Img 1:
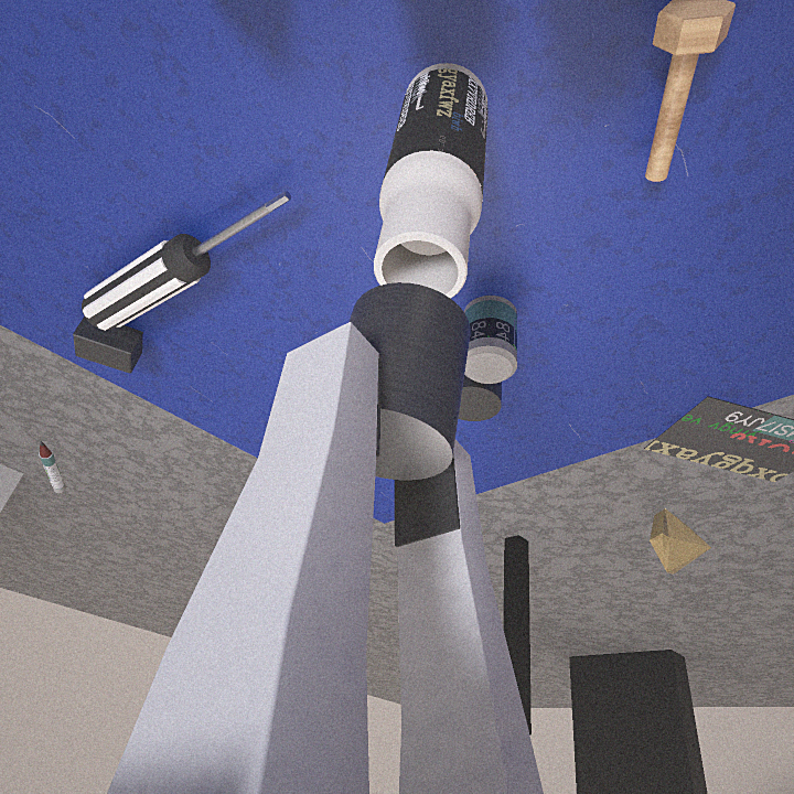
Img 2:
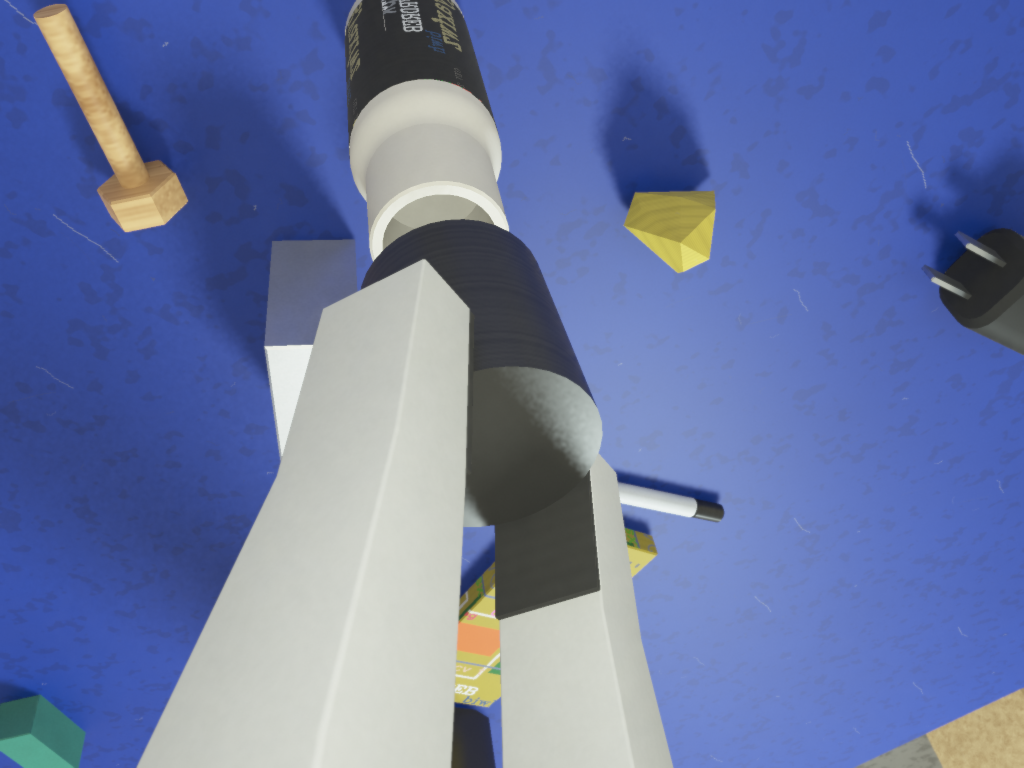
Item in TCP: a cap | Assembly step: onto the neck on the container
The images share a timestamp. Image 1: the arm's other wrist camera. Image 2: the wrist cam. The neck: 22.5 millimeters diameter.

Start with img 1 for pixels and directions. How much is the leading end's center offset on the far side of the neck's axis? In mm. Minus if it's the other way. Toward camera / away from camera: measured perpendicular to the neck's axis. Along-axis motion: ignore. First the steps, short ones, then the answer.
Img 1: leading end at [410, 326], neck at [419, 272]
Img 2: leading end at [452, 299], neck at [440, 244]
Let g be the gap along the axis, d the offset away from img 1's camera, and s the offset to the right in img 1
s ≈ -0.1 mm
In img 1 it looks 12.0 mm out along the axis: 0.65 g + 0.76 d = 12.0
In img 2 it looks 8.0 mm out along the axis: 0.57 g - 0.81 d - 0.15 s = 8.0
Solving: g = 16.5 mm, d = 1.7 mm
=> +1.7
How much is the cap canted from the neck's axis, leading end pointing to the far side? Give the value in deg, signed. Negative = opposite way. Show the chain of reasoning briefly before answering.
If it were straight, the cap would be seen about 46° from end-on
It's seen about 49° from end-on
Its rear end leans 49 - 46 = 3° to the far side, so its leading end points to the near side
=> -3
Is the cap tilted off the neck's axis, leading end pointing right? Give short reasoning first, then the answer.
Leading end at [410, 326]
30 mm back along its center line: [384, 440]
If it were straight, that would be at [393, 438]
The difference has a component of 7.9 px left
At about 5.17 px/mm, that's 7.9 / 5.17 = 1.5 mm
Its rear end leans asin(1.5 / 30) = 3° that way, so its leading end points right
=> Yes
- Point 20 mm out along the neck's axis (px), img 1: [410, 332]
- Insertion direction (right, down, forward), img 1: [0.12, -0.80, 0.59]
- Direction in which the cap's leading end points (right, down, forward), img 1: [0.18, -0.81, 0.56]
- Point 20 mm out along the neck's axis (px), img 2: [453, 324]
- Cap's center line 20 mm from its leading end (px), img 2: [476, 389]
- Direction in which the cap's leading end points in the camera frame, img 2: [-0.20, -0.65, 0.73]
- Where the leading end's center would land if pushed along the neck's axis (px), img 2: [441, 235]
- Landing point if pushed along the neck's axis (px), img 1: [418, 277]
